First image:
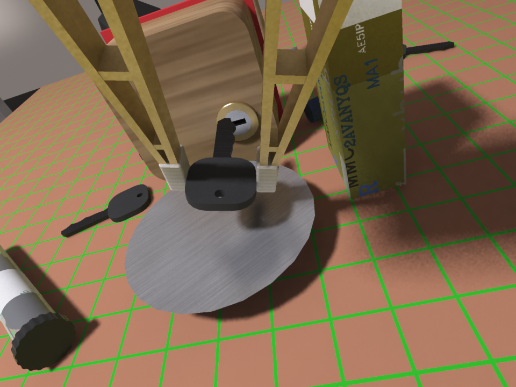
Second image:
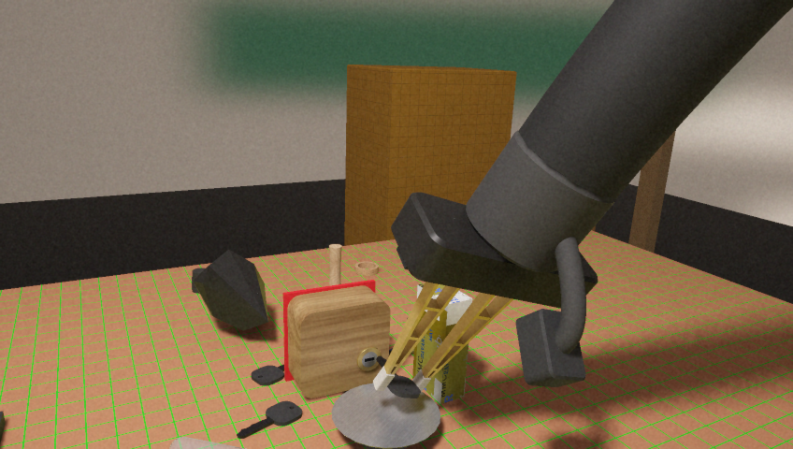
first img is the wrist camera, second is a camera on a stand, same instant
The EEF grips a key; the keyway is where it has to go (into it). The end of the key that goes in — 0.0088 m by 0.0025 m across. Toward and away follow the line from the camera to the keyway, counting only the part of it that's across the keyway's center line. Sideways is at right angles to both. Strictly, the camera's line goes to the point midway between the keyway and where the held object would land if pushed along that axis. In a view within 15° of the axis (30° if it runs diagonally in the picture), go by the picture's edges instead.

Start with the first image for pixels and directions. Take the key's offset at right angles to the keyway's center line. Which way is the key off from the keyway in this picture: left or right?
left

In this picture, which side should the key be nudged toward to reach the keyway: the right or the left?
It should be nudged toward the right.

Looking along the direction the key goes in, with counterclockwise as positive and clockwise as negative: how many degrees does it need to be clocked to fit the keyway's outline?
18°

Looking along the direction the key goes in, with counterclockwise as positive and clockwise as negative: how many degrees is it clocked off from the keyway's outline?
-18°

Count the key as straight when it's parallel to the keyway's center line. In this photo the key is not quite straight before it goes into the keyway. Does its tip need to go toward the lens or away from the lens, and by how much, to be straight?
Away from the lens, 3°

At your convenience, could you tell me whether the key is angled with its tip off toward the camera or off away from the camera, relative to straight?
Toward

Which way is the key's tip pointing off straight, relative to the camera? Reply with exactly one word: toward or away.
toward

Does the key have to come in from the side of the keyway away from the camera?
No
